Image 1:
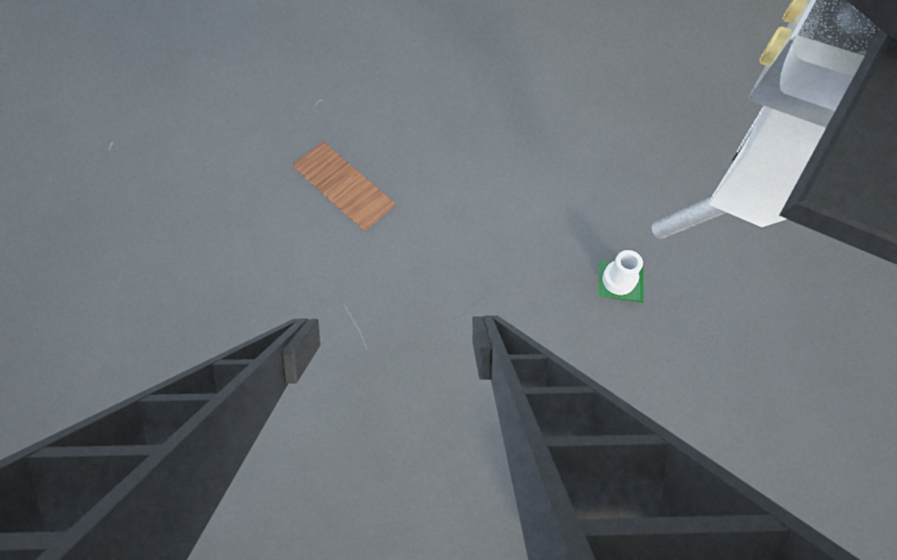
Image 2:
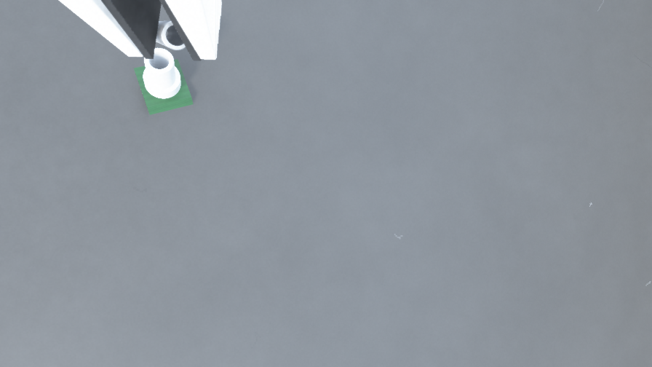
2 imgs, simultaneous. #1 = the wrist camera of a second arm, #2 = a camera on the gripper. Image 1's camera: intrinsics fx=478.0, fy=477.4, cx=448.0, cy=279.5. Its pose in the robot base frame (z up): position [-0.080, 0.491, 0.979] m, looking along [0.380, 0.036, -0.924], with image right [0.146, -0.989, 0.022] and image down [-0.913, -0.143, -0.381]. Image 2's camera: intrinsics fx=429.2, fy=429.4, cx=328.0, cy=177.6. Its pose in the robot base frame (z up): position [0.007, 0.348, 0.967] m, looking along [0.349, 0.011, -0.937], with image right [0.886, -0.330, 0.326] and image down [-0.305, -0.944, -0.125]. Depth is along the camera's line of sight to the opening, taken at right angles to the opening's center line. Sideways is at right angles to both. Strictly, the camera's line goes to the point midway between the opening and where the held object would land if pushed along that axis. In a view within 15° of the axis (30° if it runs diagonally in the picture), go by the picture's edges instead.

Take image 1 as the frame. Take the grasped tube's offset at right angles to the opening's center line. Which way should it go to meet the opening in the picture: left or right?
Left
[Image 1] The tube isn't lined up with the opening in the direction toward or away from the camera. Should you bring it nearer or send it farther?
Nearer
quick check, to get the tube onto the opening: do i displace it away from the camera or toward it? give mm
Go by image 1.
toward the camera, 3 mm
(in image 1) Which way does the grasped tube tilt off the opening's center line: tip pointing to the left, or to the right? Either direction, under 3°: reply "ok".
Left
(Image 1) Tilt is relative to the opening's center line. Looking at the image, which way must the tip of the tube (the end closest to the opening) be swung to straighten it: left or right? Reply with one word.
right
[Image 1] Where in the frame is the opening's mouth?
[629, 261]
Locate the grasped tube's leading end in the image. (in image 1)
[658, 230]
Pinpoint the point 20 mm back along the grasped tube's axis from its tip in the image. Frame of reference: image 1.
[703, 210]
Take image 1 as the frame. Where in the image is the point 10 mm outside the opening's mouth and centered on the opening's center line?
[634, 251]
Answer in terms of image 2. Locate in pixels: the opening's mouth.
[159, 60]
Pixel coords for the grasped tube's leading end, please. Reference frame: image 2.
[159, 32]
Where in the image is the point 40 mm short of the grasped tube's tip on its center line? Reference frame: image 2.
[172, 34]
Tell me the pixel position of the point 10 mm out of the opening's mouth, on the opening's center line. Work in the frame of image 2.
[156, 47]
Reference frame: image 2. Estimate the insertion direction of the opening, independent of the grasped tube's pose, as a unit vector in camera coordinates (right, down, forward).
[-0.28, 0.24, 0.93]
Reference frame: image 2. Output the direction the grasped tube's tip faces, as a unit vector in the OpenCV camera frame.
[-0.42, -0.31, 0.85]
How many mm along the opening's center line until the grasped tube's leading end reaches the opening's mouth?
28 mm
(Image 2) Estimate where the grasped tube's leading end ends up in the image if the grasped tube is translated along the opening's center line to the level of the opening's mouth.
[165, 69]
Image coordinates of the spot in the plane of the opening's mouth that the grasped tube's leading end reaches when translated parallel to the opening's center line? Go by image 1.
[640, 260]
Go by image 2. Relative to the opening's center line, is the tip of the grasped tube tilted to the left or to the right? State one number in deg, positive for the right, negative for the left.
-4
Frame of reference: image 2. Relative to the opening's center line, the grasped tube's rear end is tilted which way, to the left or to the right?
Right
